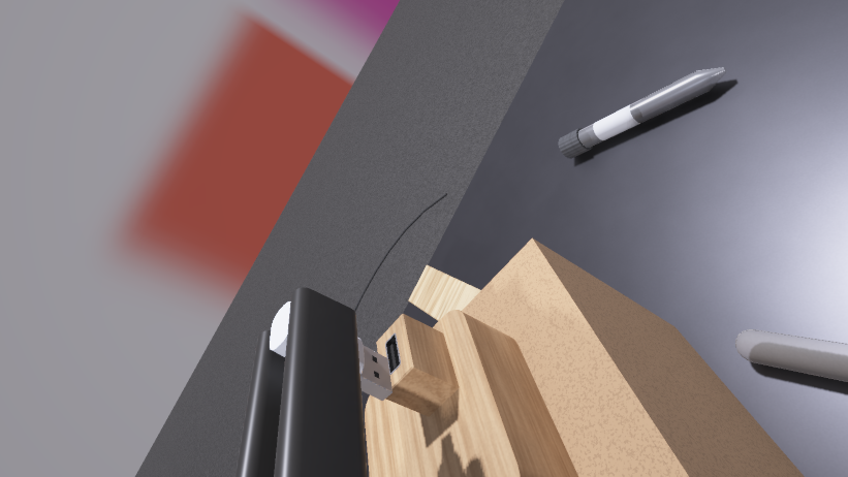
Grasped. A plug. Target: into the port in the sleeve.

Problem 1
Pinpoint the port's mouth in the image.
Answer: [392, 353]

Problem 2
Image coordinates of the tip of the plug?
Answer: [385, 379]

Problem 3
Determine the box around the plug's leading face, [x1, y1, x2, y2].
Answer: [378, 358, 393, 401]

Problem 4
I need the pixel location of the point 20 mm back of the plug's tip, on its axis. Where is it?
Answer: [330, 350]

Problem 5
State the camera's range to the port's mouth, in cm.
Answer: 16.8 cm

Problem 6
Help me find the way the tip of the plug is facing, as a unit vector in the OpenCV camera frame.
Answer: [0.76, 0.54, 0.38]

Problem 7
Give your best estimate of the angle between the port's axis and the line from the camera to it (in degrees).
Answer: 60

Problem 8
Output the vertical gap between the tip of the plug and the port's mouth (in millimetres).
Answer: 6.8

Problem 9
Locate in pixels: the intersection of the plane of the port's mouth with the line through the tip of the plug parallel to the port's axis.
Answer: [404, 387]

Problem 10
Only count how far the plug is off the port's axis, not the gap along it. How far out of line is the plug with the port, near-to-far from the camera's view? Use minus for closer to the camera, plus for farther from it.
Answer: -13.1 mm

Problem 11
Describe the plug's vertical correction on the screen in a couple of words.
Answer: Move it up

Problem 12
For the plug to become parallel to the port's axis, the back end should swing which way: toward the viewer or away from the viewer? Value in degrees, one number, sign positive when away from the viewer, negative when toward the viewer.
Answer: 4

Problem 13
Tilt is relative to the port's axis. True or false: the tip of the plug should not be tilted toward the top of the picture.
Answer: False

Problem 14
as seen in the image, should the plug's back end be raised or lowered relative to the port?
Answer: it should be lowered.

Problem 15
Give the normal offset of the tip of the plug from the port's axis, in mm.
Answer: 15.2
